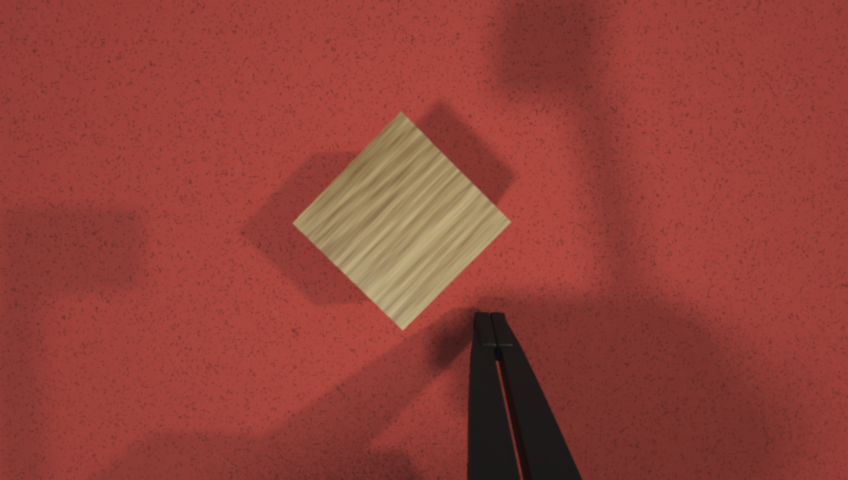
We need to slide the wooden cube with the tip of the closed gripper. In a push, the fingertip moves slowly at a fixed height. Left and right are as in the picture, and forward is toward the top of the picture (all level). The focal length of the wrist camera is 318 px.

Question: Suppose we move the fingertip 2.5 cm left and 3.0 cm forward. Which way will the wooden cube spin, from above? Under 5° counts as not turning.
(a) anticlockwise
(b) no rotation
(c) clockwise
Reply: b

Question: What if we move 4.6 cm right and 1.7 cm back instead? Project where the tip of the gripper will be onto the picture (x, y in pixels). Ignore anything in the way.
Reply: (594, 358)

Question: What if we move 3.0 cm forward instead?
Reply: (488, 248)
